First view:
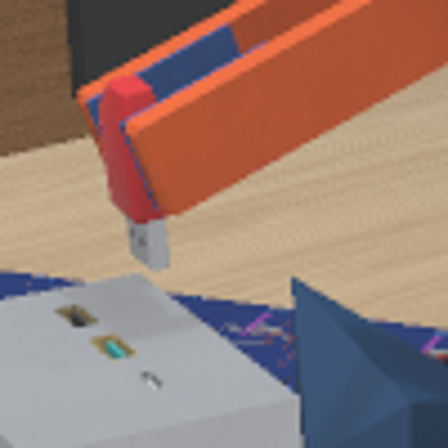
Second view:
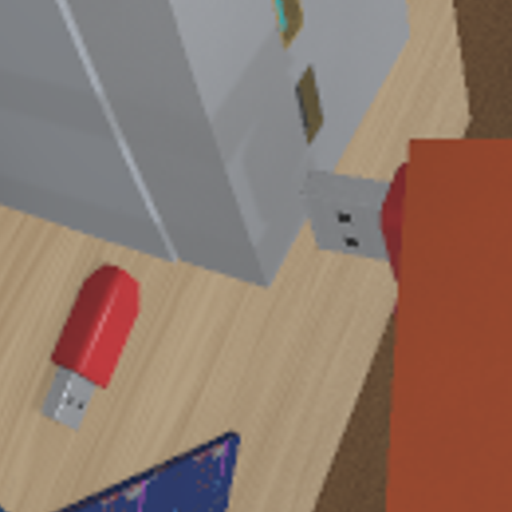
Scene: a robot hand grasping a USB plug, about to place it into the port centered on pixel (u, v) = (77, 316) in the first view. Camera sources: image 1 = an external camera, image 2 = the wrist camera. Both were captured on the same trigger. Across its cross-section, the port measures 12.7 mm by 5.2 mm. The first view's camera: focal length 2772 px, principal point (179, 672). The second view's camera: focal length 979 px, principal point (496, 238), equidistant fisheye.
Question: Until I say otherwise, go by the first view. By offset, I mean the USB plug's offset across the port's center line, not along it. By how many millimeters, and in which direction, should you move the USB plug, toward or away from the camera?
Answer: 6.0 mm toward the camera
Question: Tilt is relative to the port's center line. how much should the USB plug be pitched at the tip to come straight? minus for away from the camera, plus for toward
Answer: +4°
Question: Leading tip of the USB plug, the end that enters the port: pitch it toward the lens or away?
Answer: Toward the lens
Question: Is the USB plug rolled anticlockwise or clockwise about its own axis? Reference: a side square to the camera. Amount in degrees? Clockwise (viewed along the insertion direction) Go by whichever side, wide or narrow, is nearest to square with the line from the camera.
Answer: Hard to tell from this view: somewhere between 12 deg anticlockwise and 49 deg anticlockwise. I'd look again from closer, or from another side.
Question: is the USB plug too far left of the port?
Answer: no
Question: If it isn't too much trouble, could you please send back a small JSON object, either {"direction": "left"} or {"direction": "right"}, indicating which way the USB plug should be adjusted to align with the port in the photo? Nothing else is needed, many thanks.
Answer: {"direction": "left"}
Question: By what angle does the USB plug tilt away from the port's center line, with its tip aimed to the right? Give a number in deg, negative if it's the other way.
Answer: 4
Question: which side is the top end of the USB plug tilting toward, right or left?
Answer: left
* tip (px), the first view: (150, 260)
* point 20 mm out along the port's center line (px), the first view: (70, 225)
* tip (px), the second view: (314, 210)
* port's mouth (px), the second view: (309, 105)
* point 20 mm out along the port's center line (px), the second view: (435, 136)
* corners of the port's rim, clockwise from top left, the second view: (310, 62), (323, 122), (308, 146), (294, 87)
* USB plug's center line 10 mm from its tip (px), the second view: (383, 221)
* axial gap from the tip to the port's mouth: 9.1 mm
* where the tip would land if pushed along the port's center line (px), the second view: (255, 193)
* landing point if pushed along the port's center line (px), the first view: (153, 301)
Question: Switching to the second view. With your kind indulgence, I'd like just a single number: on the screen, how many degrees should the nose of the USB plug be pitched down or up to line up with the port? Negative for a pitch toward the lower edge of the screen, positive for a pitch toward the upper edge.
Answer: +6°
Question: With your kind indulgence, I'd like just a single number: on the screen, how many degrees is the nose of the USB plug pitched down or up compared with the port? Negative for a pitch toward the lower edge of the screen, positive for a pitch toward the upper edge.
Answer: -6°
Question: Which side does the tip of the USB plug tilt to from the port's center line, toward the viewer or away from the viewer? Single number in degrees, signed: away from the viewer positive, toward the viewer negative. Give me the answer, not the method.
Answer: -1
